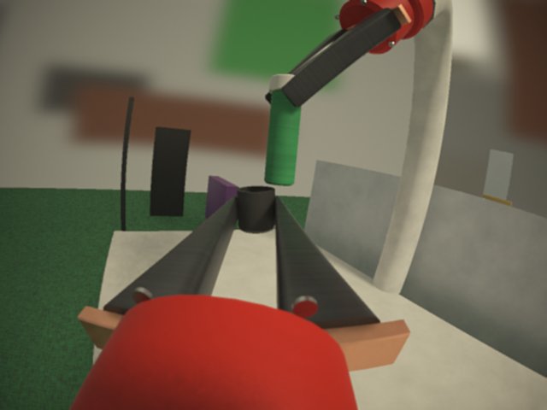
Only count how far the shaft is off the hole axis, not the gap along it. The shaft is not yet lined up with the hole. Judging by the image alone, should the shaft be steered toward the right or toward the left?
Toward the left
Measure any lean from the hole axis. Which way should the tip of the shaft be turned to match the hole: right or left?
Right
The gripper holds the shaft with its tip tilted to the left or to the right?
The tip is tilted to the left.
